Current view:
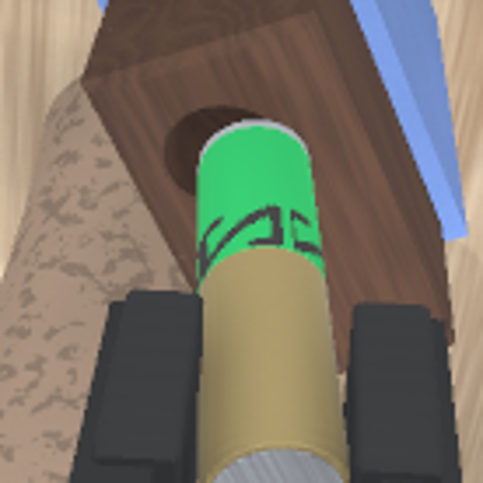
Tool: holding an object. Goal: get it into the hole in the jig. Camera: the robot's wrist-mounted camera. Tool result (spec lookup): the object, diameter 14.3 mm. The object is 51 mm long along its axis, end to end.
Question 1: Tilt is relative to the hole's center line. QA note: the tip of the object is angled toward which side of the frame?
Left
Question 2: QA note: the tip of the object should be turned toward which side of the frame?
Right
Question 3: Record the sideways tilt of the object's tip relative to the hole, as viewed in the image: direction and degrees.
Left, 6°
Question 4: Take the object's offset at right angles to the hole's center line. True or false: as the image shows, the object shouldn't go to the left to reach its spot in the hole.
False
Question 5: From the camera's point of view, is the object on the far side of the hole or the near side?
The near side
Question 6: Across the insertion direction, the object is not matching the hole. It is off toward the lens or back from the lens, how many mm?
Toward the lens, 4.5 mm.
